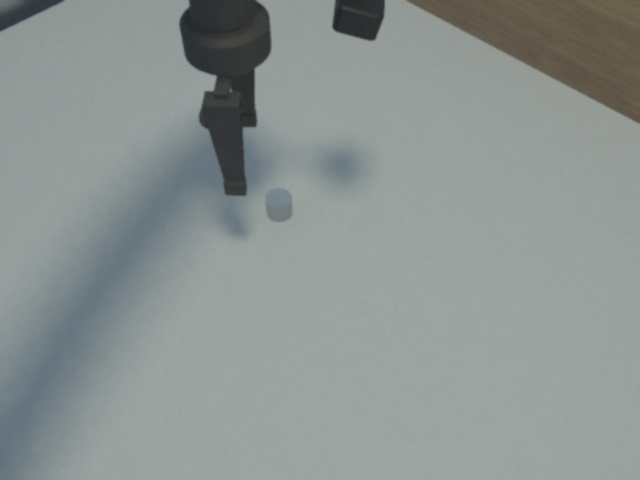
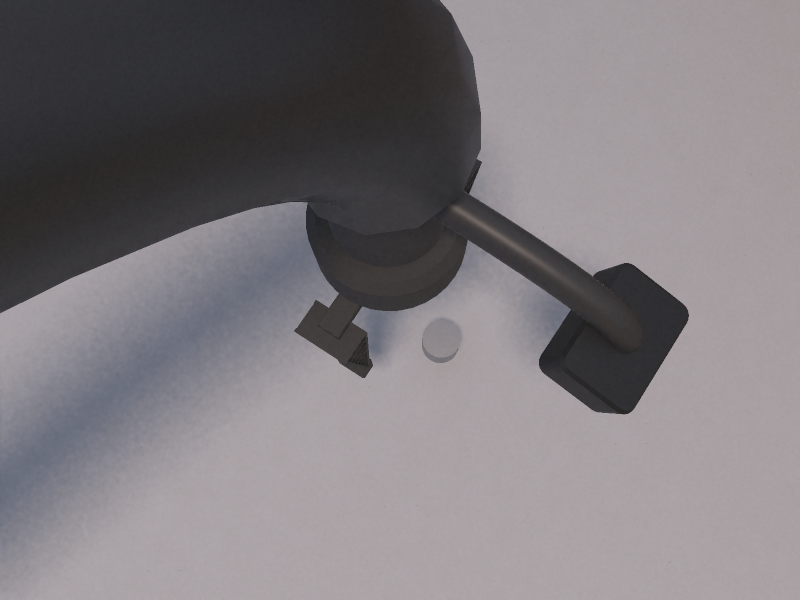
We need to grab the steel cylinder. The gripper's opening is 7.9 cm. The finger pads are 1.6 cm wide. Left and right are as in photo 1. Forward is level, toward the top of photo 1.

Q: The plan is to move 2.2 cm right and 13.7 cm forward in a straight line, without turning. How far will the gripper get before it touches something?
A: All the way
